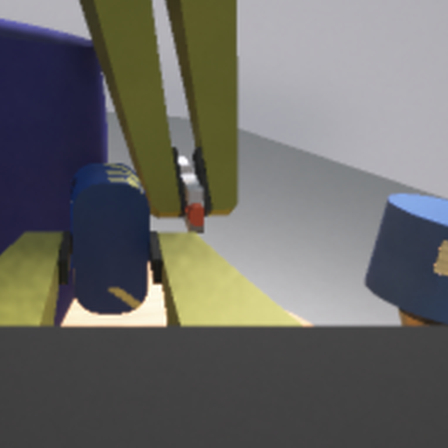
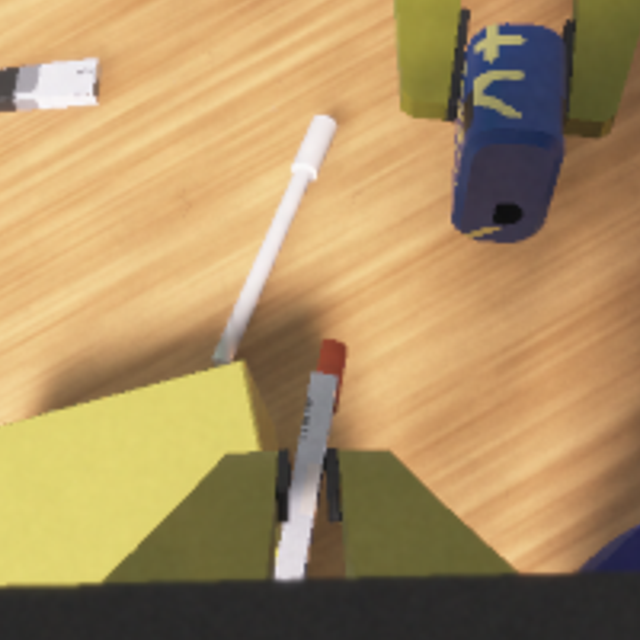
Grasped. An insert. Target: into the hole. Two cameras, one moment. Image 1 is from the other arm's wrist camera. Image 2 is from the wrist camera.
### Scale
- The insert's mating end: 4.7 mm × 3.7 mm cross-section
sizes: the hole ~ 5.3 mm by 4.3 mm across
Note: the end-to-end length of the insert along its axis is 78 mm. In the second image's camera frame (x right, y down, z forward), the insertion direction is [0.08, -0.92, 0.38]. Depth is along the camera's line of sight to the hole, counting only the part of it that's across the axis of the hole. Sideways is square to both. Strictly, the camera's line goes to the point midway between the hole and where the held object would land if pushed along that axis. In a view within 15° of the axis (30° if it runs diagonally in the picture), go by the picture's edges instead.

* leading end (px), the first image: (198, 216)
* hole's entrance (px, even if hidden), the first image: (102, 241)
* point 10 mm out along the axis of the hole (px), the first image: (99, 228)
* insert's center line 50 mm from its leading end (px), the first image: (185, 186)
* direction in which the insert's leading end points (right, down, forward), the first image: [-0.02, 0.22, -0.98]
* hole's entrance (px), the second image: (505, 213)
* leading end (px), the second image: (331, 345)
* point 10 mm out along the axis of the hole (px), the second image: (503, 271)
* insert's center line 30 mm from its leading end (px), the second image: (295, 547)
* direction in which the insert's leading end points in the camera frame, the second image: [0.17, -0.94, 0.29]
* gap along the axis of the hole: 23.3 mm
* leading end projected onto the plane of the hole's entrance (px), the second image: (343, 209)
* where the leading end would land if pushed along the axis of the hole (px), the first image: (216, 245)

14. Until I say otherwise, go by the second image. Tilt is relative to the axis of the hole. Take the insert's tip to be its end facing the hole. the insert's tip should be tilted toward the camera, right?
no

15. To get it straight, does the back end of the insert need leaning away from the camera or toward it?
Toward the camera

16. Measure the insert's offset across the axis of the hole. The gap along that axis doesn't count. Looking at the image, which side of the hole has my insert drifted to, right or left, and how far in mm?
Left, 23.8 mm

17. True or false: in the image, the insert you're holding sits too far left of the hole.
True

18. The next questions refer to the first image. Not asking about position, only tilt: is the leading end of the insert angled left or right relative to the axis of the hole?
left
